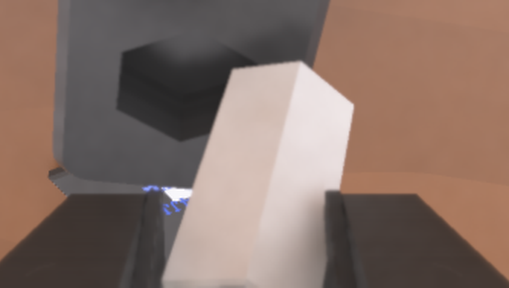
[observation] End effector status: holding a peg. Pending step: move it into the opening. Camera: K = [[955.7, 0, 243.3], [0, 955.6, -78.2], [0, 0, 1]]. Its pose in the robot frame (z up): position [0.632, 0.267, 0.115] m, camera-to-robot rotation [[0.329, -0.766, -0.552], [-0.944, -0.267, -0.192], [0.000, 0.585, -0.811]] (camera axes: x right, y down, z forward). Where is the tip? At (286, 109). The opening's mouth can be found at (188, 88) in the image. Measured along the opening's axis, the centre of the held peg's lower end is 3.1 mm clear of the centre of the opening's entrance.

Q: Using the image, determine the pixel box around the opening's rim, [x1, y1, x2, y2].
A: [116, 31, 261, 139]

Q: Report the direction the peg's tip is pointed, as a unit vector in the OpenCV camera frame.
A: [0.22, -0.54, 0.81]

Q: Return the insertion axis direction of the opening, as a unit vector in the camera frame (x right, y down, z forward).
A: [0.00, -0.58, 0.81]

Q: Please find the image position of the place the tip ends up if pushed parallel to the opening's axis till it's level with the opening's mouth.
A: (285, 90)

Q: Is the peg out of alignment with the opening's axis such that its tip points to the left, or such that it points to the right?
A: right

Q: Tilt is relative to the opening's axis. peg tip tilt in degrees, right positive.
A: 12

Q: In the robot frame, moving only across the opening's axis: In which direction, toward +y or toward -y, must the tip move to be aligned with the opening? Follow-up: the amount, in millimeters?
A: 10.9 mm +y

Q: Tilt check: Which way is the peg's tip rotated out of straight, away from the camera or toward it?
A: The tip is rotated 2° away from the camera.

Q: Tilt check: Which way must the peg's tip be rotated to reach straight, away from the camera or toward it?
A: The tip must be rotated 2° toward the camera.

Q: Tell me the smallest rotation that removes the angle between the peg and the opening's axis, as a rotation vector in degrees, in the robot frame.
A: [12, 2, 0]

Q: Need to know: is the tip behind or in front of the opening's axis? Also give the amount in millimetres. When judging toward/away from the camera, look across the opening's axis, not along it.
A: 0.2 mm behind

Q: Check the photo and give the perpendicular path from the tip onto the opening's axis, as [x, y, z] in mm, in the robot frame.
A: [-3.5, 10.9, 0.0]

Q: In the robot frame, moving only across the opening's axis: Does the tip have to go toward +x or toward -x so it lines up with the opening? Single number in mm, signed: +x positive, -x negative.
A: -3.5

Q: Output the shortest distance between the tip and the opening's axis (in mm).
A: 11.4
